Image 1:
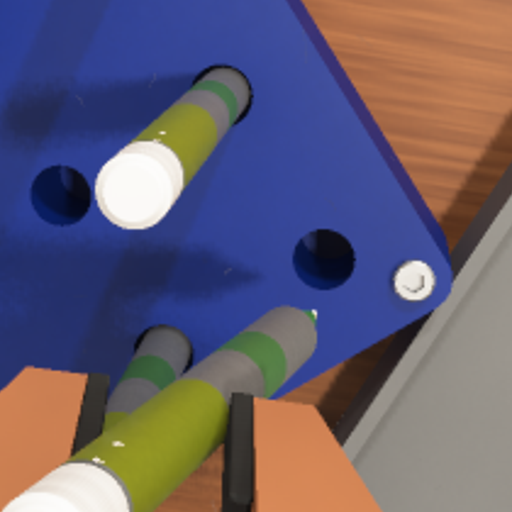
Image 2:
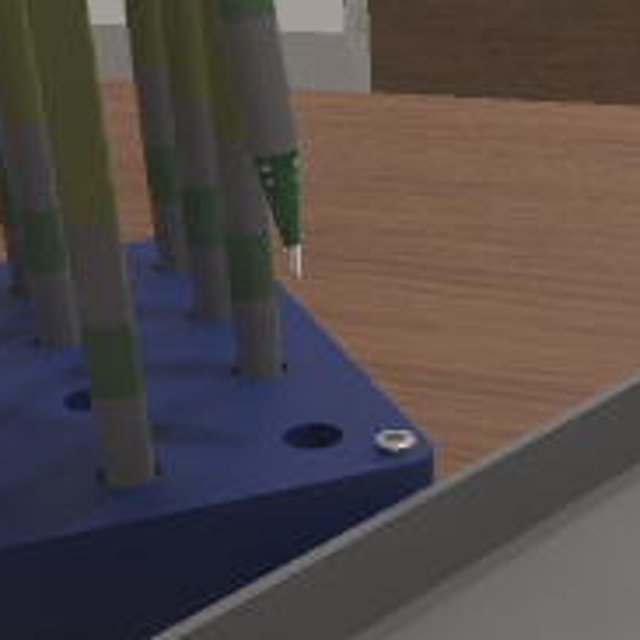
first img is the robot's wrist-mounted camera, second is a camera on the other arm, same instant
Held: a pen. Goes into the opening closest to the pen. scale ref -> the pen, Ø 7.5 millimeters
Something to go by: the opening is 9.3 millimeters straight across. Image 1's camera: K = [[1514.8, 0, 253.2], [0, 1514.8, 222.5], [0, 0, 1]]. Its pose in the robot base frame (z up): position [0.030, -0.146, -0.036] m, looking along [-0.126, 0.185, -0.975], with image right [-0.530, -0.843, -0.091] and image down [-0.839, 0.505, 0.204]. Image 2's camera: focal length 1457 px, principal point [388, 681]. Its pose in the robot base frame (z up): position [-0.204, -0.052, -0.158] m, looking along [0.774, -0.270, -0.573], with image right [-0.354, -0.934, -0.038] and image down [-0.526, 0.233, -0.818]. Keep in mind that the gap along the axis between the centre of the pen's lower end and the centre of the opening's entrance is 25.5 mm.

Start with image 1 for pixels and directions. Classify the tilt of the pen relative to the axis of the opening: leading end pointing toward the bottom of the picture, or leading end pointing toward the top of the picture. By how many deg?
Down, 5°
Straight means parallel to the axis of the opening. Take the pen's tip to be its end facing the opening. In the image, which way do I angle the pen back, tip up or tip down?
Tip up
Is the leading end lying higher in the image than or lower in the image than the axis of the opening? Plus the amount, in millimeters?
Lower, 1 mm
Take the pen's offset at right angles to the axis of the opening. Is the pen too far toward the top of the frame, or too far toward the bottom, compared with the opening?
Too far toward the bottom
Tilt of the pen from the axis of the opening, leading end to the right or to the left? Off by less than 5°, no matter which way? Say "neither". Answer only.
Right
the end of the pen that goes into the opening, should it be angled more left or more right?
left
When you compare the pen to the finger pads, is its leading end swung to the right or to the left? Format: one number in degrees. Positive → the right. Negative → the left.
16
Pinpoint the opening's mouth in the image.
[324, 259]
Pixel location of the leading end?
[314, 313]
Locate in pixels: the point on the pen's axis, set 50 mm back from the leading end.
[215, 397]
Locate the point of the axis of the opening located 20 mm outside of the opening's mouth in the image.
[317, 293]
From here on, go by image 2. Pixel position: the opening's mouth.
[313, 436]
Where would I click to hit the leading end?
[297, 275]
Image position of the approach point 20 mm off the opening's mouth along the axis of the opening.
[303, 309]
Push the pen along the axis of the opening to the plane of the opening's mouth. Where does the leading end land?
[310, 439]
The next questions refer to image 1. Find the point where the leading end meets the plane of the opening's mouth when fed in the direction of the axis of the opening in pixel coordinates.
[323, 268]
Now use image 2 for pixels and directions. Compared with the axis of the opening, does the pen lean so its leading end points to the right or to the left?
Right
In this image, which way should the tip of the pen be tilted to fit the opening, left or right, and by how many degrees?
Left, 7 degrees
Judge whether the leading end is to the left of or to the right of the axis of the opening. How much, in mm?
0 mm
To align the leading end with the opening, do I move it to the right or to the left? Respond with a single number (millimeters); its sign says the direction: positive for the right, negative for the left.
0
